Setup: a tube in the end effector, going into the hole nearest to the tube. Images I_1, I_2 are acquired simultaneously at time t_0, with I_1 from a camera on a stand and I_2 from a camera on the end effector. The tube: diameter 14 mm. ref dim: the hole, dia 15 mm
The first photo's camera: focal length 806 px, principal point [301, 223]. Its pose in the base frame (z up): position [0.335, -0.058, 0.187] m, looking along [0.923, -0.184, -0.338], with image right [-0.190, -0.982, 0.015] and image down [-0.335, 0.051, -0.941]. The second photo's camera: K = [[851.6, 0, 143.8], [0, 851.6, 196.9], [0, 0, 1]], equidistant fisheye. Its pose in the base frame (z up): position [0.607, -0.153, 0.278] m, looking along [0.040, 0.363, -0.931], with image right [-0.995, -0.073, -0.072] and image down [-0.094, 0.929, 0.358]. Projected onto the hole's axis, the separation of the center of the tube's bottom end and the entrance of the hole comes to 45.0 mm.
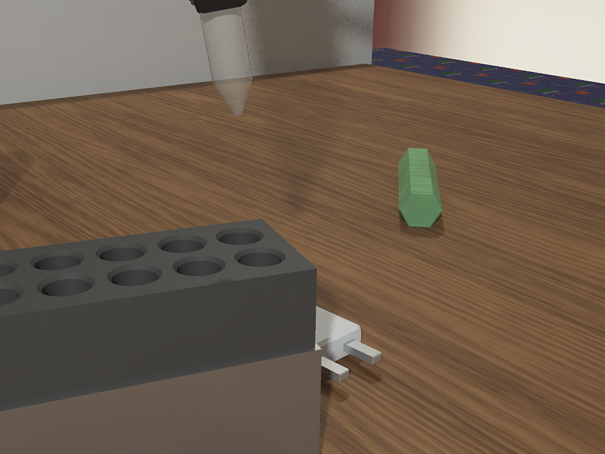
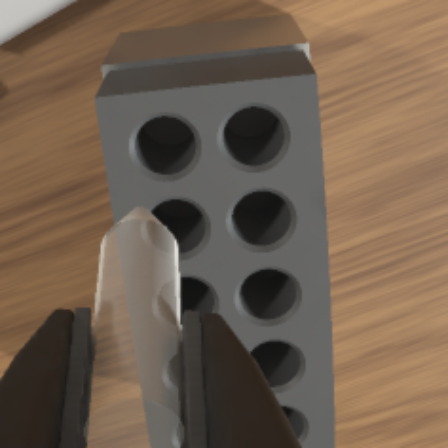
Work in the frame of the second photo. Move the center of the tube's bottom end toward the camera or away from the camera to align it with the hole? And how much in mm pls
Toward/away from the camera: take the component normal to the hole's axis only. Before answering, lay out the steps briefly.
The second photo: tip at [140, 214], hole at [165, 147]
The first photo: tip at [238, 113], hole at [239, 236]
Let g be the gap along the axis, d the offset away from the second photo's camera, and s the offset to the right in the second photo
s ≈ -2.7 mm
In the second photo it looks 13.5 mm out along the axis: 0.31 g + 0.95 d + 0.02 s = 13.5
In the first photo it looks 43.1 mm out along the axis: 0.94 g - 0.01 d - 0.35 s = 43.1
Solving: g = 44.8 mm, d = -0.4 mm
=> 0.4 mm away
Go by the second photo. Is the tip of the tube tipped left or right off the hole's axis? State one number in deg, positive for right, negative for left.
-5
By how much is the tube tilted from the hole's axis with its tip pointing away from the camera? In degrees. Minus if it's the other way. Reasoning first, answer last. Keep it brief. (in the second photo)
Tip at [140, 214]
50 mm back along its center line: [135, 397]
If it were straight, that would be at [113, 349]
The difference has a component of 46.5 px away from the camera
At about 5.82 px/mm, that's 46.5 / 5.82 = 8.0 mm
Its rear end leans asin(8.0 / 50) = 9° that way, so its tip points toward the camera
=> -9
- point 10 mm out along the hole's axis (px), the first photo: [239, 210]
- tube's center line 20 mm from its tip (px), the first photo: [228, 58]
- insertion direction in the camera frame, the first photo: [-0.01, 0.94, 0.34]
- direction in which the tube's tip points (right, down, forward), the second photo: [0.01, -0.51, 0.86]
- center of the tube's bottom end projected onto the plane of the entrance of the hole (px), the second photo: [154, 144]
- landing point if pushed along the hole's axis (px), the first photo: [240, 233]
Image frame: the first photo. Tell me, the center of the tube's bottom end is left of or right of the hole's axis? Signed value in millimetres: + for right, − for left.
0.2
